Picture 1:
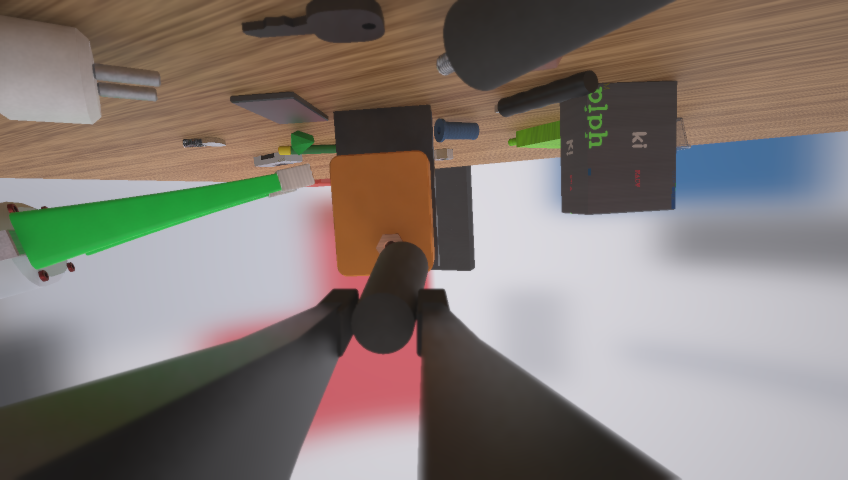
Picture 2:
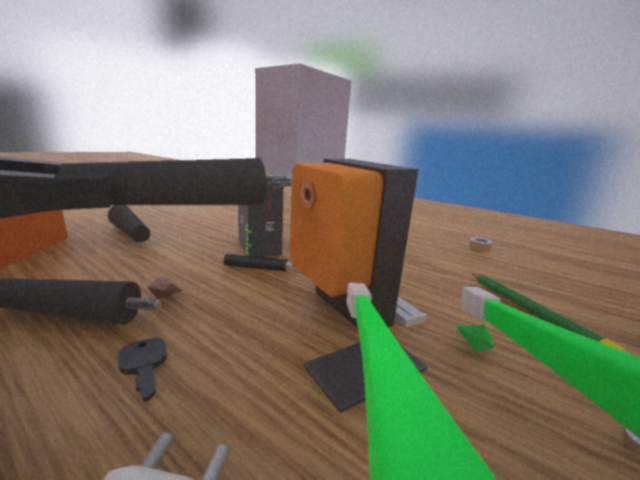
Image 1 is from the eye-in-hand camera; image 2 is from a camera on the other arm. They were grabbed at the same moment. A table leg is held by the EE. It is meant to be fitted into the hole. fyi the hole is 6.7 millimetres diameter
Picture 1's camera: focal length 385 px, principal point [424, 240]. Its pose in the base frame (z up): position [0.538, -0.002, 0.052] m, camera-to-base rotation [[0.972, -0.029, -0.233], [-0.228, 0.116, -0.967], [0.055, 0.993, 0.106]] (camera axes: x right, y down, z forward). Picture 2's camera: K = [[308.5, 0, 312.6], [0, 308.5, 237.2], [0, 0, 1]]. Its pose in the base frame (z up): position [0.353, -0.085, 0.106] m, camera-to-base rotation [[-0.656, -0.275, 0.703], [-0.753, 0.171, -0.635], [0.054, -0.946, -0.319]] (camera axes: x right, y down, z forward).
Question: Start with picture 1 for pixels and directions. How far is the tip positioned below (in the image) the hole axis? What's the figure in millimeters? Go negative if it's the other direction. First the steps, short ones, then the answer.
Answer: Tip at [404, 260], hole at [391, 247]
Gap along the axis ≈ 6.5 mm
Pushed straight in, it lands at [405, 258]
Its miss has a component of 11.1 px down in the image
Scale that way ≈ 1.93 px/mm
Offset = 11.1 / 1.93 = 5.8 mm
Answer: 5.8
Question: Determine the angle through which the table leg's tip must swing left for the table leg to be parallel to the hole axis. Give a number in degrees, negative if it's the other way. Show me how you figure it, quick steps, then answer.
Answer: Tip at [404, 260]
50 mm back along its center line: [396, 283]
If it were straight, that would be at [389, 283]
The difference has a component of 7.2 px right
At about 2.69 px/mm, that's 7.2 / 2.69 = 2.7 mm
Its back end leans asin(2.7 / 50) = 3° that way, so its tip points left
Answer: -3
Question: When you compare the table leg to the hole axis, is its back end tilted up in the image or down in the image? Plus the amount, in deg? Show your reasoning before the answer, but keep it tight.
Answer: Tip at [404, 260]
50 mm back along its center line: [396, 283]
If it were straight, that would be at [389, 283]
The difference has a component of 0.6 px down in the image
At about 2.66 px/mm, that's 0.6 / 2.66 = 0.2 mm
Its back end leans asin(0.2 / 50) = 0° that way
Answer: 0 degrees
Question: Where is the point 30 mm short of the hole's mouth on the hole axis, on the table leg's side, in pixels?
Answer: [381, 256]
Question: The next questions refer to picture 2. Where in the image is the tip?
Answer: [289, 181]
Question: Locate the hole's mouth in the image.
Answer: [306, 194]
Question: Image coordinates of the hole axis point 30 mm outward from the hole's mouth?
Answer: [252, 198]
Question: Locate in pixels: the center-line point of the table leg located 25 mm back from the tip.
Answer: [243, 181]
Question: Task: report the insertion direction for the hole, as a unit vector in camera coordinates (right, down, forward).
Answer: [0.85, -0.12, 0.51]
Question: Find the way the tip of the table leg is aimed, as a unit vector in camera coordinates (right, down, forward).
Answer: [0.88, -0.10, 0.47]
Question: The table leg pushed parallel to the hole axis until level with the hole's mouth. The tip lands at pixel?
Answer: [300, 180]
